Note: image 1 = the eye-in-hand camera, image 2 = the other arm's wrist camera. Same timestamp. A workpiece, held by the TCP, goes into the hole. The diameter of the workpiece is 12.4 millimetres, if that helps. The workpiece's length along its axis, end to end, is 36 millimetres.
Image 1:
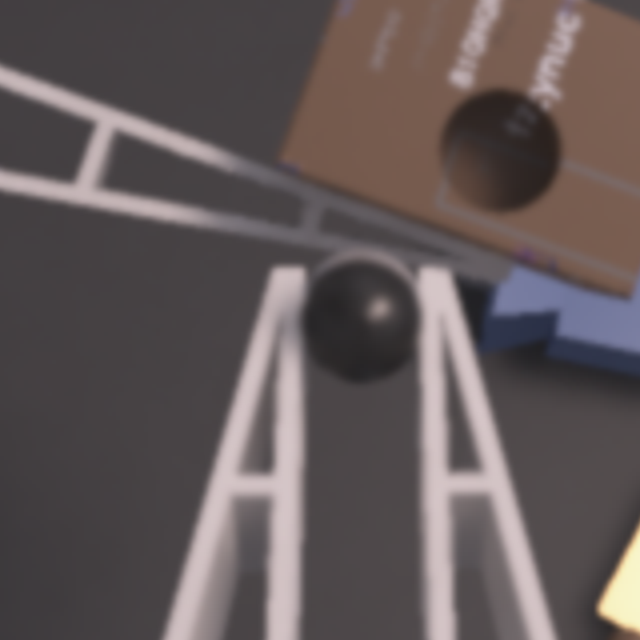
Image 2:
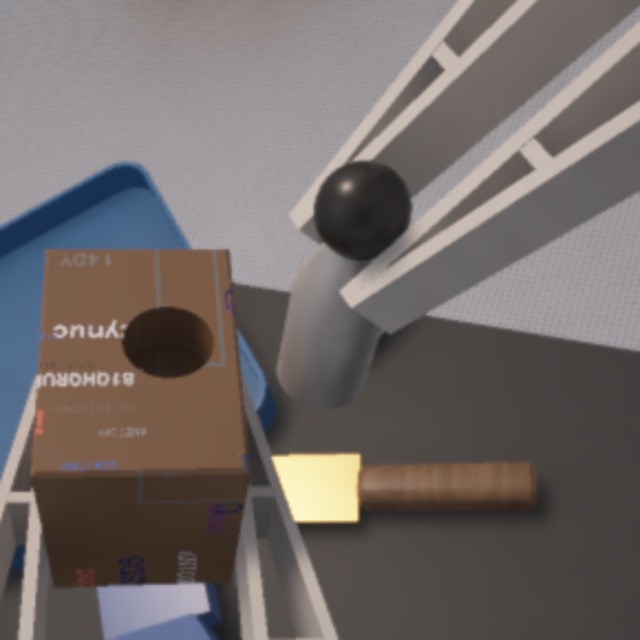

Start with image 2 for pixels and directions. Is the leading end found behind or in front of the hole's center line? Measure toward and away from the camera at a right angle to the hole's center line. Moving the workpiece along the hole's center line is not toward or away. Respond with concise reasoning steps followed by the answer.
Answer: Leading end at [320, 375], hole at [168, 341]
Gap along the axis ≈ 2.4 mm
Pushed straight in, it lands at [317, 385]
Its miss has a component of 23.6 px toward the viewer
Scale that way ≈ 5.4 px/mm
Offset = 23.6 / 5.4 = 4.4 mm
So: in front

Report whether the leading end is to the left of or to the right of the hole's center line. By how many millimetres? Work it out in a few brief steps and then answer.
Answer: Leading end at [320, 375], hole at [168, 341]
Gap along the axis ≈ 2.4 mm
Pushed straight in, it lands at [317, 385]
Its miss has a component of 153.8 px to the right
Scale that way ≈ 6.88 px/mm
Offset = 153.8 / 6.88 = 22.4 mm
So: right, 22.4 mm
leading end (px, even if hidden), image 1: [361, 306]
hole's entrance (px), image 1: [500, 151]
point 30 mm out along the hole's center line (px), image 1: [528, 132]
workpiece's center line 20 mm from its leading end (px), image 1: [361, 315]
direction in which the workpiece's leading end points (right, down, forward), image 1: [-0.10, -0.07, 0.99]
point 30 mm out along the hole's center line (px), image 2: [172, 181]
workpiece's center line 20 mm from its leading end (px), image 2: [345, 277]
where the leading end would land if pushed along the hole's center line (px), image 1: [361, 306]
